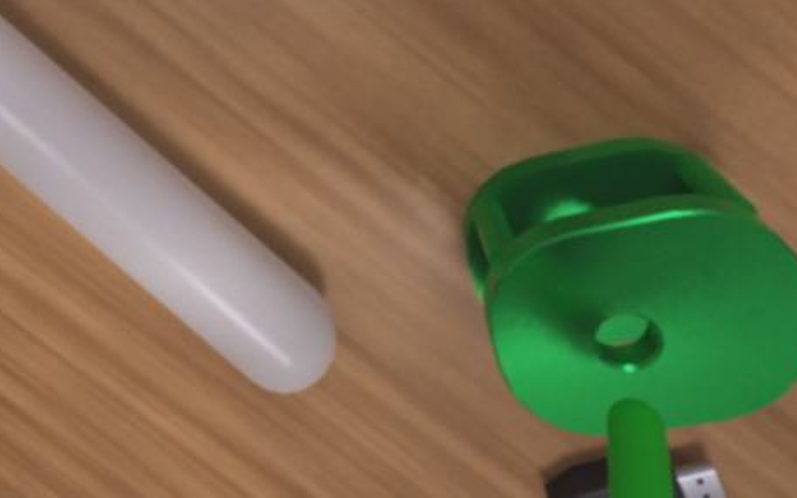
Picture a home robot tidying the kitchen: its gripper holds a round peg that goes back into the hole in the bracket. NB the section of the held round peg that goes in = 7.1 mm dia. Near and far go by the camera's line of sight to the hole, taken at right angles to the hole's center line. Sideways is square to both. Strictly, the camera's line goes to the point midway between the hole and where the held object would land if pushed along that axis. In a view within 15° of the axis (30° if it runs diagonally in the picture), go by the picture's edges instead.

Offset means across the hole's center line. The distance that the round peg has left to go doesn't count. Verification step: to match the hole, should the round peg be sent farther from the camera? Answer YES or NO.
NO
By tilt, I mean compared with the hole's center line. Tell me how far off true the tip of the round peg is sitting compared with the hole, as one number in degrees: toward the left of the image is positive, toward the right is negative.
-18.6°
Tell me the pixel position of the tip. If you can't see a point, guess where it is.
(634, 405)
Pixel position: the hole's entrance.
(628, 342)
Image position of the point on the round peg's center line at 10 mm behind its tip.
(639, 472)
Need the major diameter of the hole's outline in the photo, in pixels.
64
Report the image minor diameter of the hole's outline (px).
51
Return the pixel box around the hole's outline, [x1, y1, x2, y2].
[596, 317, 660, 368]
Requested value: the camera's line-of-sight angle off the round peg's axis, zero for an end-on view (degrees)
49.2
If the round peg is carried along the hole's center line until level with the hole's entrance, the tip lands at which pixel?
(613, 363)
